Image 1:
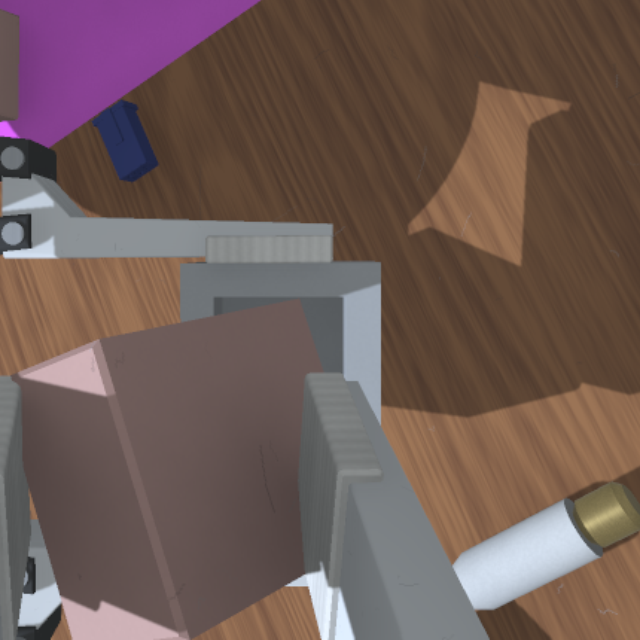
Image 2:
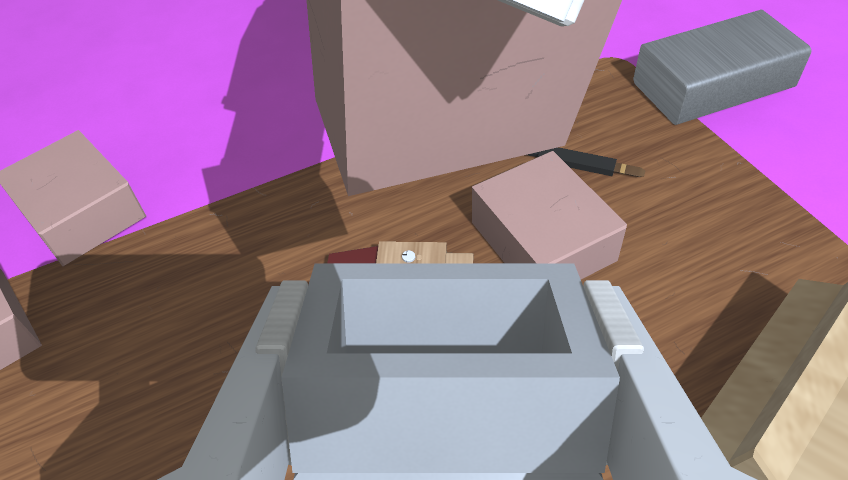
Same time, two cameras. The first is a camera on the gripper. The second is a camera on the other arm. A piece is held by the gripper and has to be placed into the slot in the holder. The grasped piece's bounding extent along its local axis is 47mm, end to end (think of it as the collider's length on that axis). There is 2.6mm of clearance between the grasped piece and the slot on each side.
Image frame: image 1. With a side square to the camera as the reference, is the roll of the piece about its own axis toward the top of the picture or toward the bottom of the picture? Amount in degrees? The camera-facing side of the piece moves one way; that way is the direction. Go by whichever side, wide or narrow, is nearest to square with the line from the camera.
Down, 4°

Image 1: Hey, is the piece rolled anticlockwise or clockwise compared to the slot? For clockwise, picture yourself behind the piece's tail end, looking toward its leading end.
Anticlockwise

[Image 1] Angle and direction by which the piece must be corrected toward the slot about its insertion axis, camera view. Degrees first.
20° clockwise

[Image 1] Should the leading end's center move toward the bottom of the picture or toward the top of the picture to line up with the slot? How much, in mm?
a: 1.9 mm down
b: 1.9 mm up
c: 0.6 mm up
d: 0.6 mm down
a

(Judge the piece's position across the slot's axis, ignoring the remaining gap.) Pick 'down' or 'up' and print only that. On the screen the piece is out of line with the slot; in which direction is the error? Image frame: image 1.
up

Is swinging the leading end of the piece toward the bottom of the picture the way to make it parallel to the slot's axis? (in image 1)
Yes

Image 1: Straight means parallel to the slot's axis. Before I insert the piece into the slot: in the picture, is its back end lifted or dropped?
Dropped

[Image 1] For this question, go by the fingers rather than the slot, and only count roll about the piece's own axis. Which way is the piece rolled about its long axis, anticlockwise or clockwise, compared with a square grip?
Anticlockwise

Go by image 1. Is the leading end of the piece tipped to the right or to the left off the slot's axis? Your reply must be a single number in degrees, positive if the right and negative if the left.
32

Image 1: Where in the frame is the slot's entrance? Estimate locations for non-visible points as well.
(279, 405)

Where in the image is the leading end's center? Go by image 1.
(288, 427)

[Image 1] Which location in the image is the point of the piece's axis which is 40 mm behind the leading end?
(121, 488)

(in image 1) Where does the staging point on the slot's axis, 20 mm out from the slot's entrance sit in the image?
(276, 422)

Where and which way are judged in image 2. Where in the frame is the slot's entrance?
(447, 312)

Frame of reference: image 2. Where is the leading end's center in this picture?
(439, 125)

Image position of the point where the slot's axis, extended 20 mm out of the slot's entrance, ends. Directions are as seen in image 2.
(448, 218)

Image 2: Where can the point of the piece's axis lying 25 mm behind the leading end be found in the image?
(455, 9)

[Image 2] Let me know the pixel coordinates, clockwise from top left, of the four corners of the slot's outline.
(342, 278), (548, 278), (572, 353), (326, 353)

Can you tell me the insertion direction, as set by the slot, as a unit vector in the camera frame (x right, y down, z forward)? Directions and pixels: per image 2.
[0.00, 0.89, 0.45]

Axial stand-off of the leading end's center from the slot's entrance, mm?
36.5 mm

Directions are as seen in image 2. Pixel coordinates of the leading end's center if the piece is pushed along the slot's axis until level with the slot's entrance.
(437, 305)

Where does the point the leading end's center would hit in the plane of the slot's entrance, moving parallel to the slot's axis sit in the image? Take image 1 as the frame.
(292, 396)

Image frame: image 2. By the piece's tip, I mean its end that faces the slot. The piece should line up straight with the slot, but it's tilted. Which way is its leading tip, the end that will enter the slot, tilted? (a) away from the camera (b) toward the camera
a

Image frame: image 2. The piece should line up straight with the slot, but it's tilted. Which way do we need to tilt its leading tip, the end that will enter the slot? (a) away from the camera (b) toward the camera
b

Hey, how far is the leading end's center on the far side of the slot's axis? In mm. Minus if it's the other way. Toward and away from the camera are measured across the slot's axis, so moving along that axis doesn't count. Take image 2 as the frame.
2.5

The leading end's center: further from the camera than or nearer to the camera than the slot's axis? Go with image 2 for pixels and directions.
Further
